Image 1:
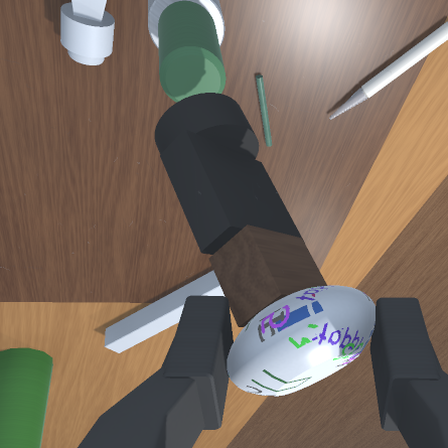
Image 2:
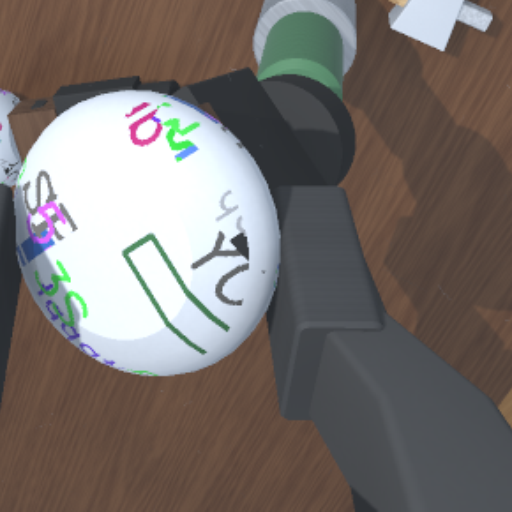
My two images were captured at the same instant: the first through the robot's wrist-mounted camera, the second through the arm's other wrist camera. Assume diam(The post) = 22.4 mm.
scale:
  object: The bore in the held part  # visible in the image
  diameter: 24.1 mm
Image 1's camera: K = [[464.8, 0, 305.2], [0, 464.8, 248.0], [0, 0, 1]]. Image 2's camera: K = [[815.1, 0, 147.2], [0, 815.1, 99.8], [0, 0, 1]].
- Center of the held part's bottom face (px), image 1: [200, 128]
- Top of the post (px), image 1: [193, 81]
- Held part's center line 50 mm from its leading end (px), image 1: [264, 260]
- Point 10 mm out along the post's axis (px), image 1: [195, 96]
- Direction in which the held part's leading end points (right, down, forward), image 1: [-0.44, -0.81, 0.39]
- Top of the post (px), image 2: [296, 103]
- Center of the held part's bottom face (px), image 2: [290, 138]
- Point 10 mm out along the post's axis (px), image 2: [294, 120]
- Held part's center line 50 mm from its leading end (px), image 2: [205, 192]
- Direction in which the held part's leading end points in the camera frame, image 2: [0.44, -0.14, 0.89]
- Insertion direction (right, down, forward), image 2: [0.22, -0.40, 0.89]
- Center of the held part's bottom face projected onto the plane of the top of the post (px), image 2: [296, 94]
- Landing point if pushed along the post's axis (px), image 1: [195, 87]
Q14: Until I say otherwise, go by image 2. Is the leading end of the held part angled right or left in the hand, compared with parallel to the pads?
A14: Right
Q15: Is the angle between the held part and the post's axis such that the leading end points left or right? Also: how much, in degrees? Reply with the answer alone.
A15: Right, 14°
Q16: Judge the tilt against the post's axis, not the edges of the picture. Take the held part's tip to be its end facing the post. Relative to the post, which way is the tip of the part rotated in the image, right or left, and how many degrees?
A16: Right, 14 degrees
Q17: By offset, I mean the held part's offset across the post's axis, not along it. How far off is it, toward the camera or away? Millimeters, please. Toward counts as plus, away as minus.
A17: +2.5 mm
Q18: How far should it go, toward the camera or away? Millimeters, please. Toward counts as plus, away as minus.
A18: -2.5 mm
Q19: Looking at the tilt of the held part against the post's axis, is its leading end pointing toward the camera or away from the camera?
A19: Away
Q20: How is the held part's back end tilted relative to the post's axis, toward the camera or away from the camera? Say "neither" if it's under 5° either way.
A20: Toward
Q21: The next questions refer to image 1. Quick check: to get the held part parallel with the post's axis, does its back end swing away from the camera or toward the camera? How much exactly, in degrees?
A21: Toward, 13°
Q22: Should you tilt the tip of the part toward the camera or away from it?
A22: away
